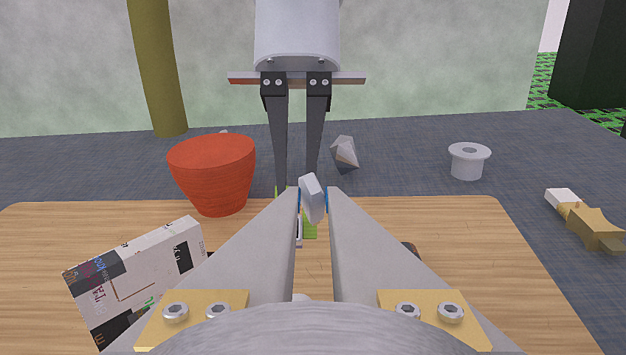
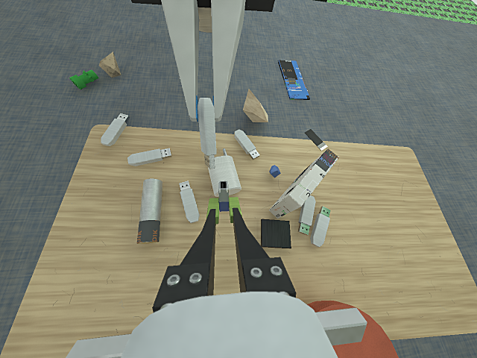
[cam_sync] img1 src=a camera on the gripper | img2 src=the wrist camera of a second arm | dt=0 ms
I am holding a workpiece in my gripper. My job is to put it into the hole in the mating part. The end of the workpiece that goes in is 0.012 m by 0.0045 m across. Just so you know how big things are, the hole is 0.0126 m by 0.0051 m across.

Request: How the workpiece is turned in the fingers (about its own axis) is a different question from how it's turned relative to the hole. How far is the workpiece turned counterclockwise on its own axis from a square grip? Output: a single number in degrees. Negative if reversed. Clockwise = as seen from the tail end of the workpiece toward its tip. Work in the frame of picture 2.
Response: 24
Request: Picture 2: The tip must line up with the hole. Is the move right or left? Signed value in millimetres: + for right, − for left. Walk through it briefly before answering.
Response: Tip at (209, 166), hole at (223, 184)
Gap along the axis ≈ 19.7 mm
Pushed straight in, it lands at (211, 186)
Its miss has a component of 12.1 px left
Scale that way ≈ 1.11 px/mm
Offset = 12.1 / 1.11 = 10.9 mm
Answer: 10.9
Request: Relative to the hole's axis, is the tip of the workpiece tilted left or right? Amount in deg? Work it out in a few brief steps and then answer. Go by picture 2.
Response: Tip at (209, 166)
50 mm back along its center line: (205, 101)
If it were straight, that would be at (205, 101)
The difference has a component of 0.2 px left
At about 1.42 px/mm, that's 0.2 / 1.42 = 0.1 mm
Its tail end leans asin(0.1 / 50) = 0° that way
Answer: 0°
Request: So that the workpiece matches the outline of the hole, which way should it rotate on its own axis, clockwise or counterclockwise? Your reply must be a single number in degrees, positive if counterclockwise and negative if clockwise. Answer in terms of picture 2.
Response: -24
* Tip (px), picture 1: (311, 215)
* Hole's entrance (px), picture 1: (294, 228)
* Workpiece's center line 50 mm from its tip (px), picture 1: (311, 186)
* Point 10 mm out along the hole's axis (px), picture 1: (293, 224)
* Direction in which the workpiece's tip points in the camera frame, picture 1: [0.00, 0.35, 0.94]
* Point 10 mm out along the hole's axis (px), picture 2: (222, 175)
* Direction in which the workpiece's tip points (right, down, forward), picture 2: [-0.01, 0.89, 0.45]
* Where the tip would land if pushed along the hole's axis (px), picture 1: (311, 223)
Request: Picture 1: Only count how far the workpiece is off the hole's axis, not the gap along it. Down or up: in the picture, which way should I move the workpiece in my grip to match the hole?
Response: down
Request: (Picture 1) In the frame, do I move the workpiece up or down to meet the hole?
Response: down
